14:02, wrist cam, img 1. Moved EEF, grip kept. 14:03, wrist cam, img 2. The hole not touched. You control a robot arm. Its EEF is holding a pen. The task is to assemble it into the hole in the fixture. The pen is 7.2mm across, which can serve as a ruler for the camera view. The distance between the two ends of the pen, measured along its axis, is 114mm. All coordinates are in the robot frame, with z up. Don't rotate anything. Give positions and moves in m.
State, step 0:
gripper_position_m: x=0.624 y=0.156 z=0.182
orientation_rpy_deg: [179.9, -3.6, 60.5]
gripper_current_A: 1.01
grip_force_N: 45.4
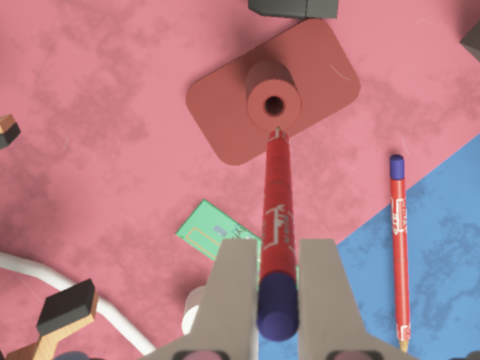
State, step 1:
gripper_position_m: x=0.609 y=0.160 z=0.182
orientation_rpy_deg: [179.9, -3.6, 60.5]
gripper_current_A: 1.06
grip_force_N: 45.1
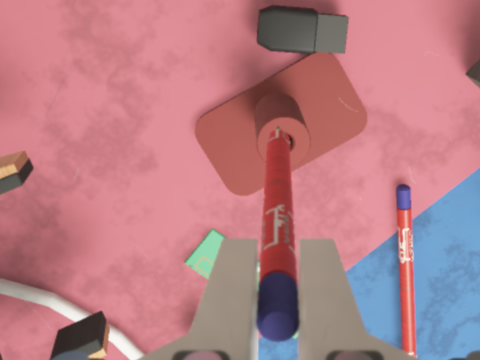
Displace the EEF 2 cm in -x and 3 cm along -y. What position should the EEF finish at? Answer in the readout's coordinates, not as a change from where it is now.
x=0.589 y=0.130 z=0.182

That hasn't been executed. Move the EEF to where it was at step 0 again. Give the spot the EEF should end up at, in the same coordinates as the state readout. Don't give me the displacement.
x=0.624 y=0.156 z=0.182
